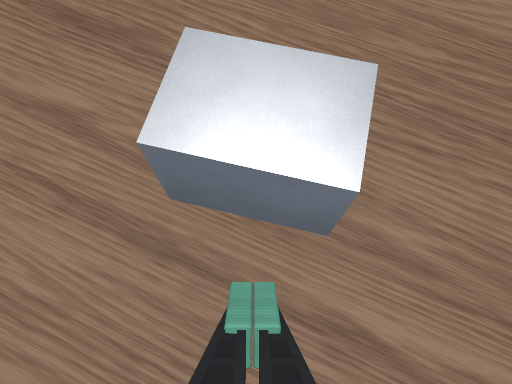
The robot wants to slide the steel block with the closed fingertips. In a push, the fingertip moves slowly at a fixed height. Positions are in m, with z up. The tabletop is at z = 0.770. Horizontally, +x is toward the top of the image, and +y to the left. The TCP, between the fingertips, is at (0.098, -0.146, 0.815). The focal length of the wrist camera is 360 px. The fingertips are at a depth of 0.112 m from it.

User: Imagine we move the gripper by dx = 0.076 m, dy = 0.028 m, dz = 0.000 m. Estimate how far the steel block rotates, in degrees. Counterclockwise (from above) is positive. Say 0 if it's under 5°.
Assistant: -37

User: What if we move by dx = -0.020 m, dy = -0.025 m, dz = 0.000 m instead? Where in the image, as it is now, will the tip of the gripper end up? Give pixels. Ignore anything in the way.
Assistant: (338, 368)

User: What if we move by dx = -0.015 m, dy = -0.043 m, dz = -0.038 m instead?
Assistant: (360, 348)
